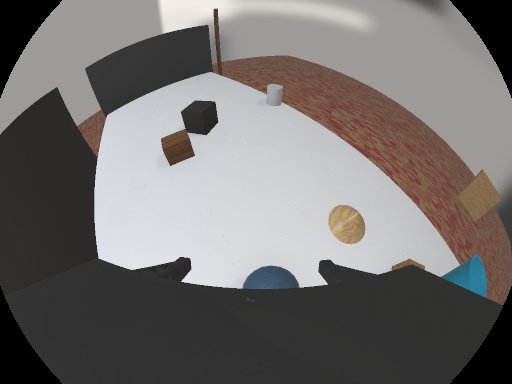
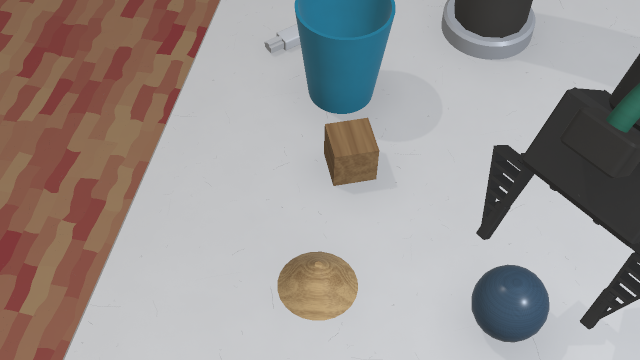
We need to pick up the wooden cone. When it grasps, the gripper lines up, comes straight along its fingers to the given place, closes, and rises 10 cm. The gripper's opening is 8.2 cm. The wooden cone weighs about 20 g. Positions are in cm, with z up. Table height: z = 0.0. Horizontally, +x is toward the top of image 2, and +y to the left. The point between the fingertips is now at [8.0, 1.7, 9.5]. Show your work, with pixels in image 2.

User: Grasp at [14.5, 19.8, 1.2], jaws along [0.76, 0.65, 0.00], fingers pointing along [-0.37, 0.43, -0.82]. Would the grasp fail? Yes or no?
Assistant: Open fingertips: [235, 230] and [300, 297]
Their height above the table: 1.2 cm
Way in: a finger hits the wooden cone at [310, 288].
Answer: Yes
